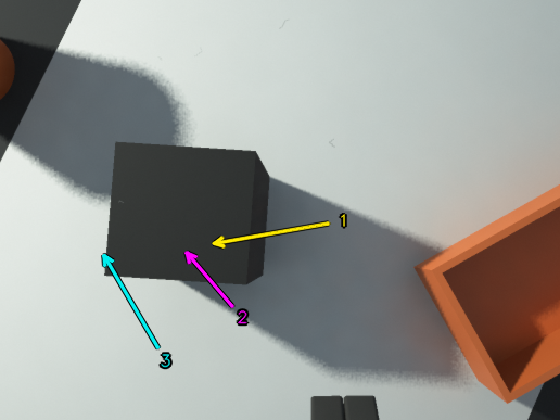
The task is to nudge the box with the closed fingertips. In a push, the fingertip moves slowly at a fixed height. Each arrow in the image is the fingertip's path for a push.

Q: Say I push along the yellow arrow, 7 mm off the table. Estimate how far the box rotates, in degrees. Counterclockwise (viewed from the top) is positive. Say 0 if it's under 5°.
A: -29
